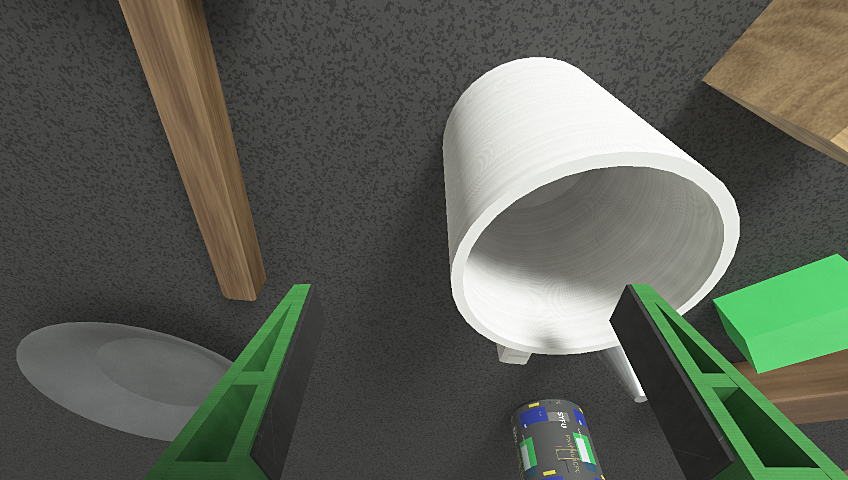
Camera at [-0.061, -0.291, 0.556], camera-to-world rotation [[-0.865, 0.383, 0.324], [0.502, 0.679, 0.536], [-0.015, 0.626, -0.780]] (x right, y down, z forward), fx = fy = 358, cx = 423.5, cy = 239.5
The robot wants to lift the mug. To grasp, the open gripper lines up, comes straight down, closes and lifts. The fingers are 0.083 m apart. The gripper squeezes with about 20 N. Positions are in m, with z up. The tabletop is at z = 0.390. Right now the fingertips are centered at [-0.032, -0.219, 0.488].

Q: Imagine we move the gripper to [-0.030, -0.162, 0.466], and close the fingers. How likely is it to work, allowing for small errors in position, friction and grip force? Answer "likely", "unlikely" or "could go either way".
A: could go either way

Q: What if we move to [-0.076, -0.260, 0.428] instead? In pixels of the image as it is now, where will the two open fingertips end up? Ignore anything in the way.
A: [388, 37] and [654, 33]

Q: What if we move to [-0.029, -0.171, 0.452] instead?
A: [407, 307] and [598, 307]
